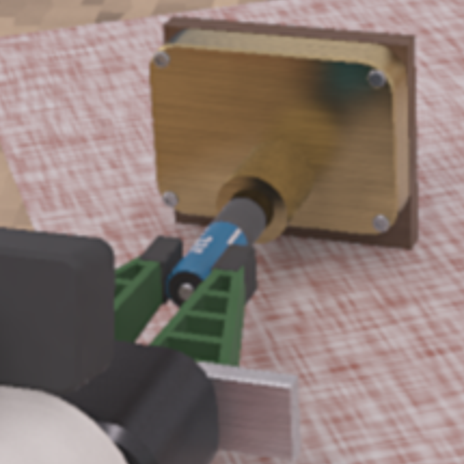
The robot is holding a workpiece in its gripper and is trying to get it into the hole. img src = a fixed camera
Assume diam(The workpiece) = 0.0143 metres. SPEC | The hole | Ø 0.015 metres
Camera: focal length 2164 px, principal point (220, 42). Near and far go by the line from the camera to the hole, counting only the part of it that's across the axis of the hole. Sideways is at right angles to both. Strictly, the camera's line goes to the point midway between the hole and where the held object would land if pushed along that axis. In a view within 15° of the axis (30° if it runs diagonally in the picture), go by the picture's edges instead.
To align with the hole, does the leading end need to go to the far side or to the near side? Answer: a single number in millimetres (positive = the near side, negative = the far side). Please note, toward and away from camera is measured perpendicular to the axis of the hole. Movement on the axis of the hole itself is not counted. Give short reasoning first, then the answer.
Leading end at (244, 218), hole at (251, 209)
Gap along the axis ≈ 10.0 mm
Pushed straight in, it lands at (255, 205)
Its miss has a component of 5.9 px to the near side
Scale that way ≈ 2.68 px/mm
Offset = 5.9 / 2.68 = 2.2 mm
Final answer: -2.2
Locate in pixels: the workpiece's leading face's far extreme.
(232, 233)
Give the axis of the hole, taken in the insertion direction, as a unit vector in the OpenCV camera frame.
[0.34, -0.35, 0.87]
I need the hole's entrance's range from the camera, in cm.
68.6 cm
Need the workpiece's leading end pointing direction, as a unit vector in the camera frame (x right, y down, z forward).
[0.34, -0.35, 0.87]
